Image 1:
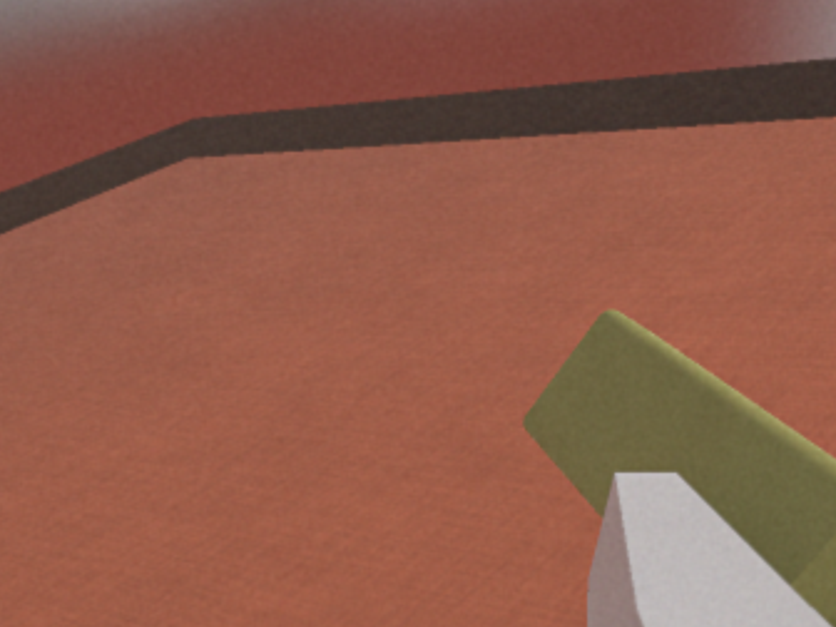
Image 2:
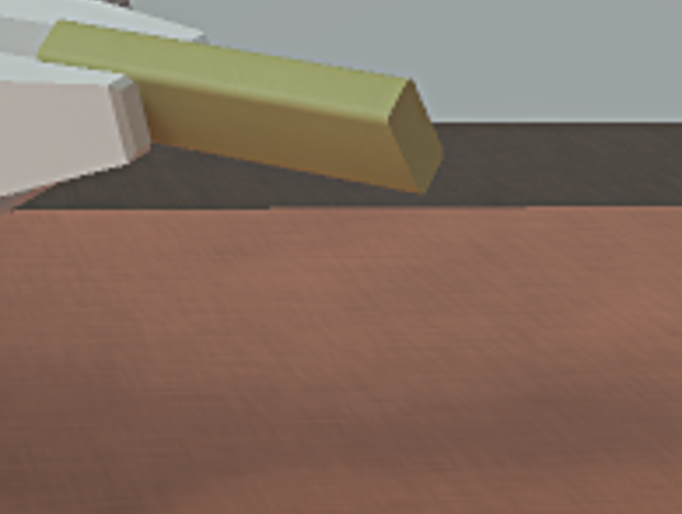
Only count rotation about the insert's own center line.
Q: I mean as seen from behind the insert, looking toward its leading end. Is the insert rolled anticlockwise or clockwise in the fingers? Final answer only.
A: clockwise
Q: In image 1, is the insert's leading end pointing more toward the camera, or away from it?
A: away
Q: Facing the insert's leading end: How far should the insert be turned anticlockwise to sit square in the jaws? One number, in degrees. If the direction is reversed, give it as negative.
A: -30.2
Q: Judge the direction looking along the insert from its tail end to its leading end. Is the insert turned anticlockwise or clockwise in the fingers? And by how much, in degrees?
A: 30.2 degrees clockwise
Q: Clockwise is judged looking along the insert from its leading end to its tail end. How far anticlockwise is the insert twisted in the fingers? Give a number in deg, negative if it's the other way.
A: 30.2
